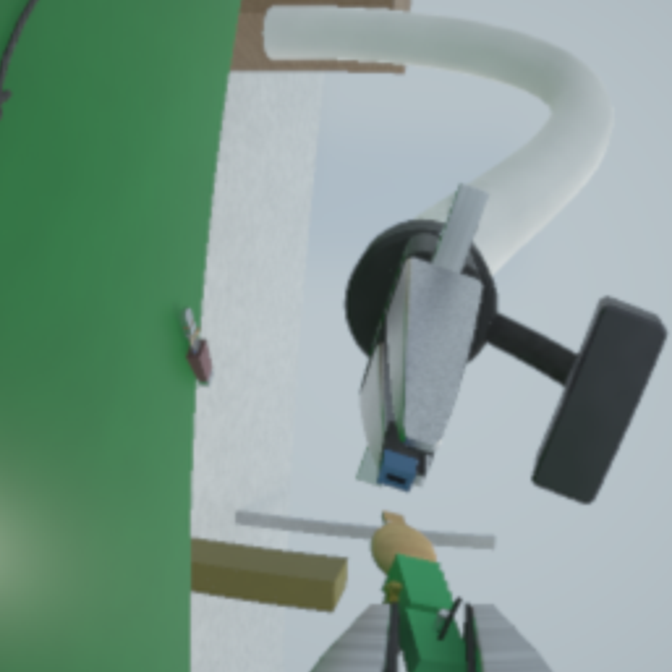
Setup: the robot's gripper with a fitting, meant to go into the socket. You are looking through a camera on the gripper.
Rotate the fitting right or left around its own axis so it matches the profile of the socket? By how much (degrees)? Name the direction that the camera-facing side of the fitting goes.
Can't tell exactly from this view: somewhere between 24° left and 11° right. A closer look or another angle would help.
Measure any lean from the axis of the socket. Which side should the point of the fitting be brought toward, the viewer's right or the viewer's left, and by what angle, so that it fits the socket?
The viewer's right, 11°
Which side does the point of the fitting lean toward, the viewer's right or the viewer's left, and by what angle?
The viewer's left, 11°
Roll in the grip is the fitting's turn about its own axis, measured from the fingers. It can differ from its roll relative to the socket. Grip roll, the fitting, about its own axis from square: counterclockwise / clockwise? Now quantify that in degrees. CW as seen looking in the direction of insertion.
Hard to tell from this view: probably between 46° clockwise and 10° clockwise. I'd look again from closer, or from another side.
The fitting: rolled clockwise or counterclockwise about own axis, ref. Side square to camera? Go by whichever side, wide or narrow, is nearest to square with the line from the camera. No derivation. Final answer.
Clockwise
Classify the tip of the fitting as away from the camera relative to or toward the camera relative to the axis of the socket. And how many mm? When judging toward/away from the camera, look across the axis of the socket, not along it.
Away, 0.1 mm
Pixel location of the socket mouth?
[396, 479]
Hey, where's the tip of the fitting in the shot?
[391, 514]
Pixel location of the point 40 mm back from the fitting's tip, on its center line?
[436, 661]
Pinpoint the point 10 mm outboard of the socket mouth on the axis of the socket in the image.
[393, 503]
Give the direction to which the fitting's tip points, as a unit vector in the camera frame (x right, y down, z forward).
[-0.17, -0.24, 0.96]
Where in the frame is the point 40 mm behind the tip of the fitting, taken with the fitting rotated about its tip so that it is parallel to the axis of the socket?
[376, 663]
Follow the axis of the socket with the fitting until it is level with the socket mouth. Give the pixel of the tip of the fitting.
[395, 479]
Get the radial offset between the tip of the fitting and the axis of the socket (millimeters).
0.1 mm
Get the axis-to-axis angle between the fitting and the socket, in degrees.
11°
